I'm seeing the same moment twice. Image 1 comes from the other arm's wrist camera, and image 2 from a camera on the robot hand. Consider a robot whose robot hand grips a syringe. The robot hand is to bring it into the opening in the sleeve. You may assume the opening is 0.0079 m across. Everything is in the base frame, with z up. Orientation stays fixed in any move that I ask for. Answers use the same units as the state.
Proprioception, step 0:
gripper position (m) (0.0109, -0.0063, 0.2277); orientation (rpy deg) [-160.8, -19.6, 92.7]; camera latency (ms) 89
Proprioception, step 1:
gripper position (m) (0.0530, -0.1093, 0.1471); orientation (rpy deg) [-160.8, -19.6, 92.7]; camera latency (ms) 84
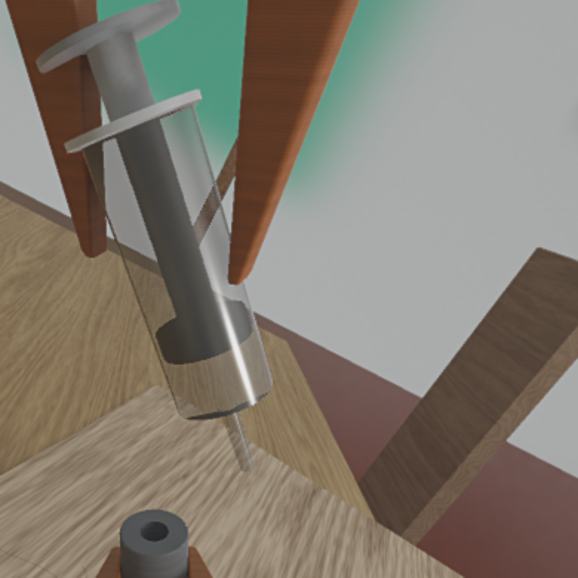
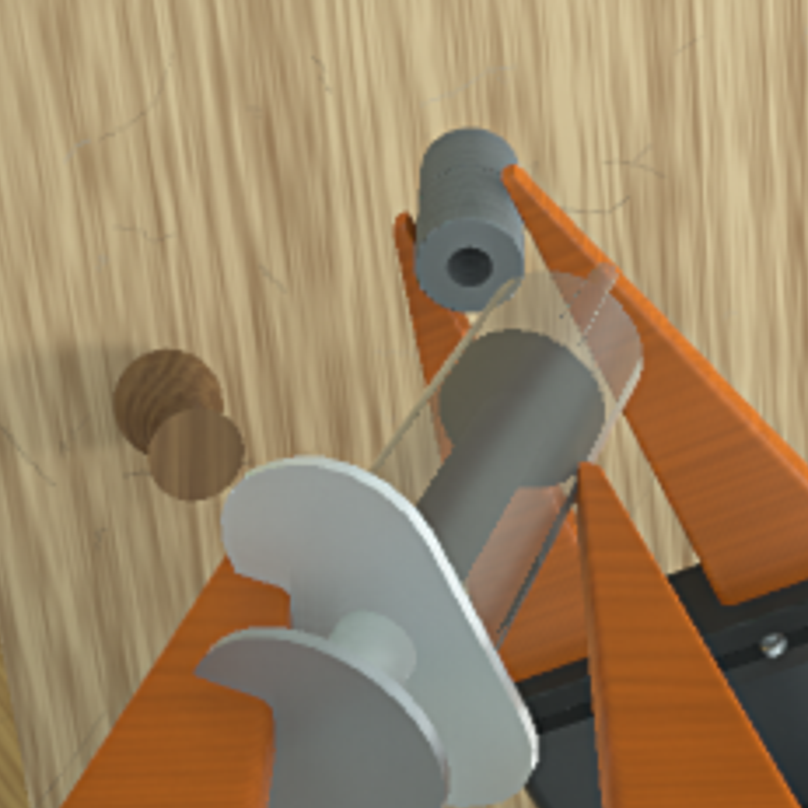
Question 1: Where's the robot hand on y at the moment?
-0.1093 m
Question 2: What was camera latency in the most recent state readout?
84 ms
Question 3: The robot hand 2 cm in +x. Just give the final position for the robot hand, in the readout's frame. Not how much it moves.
(0.0730, -0.1093, 0.1471)
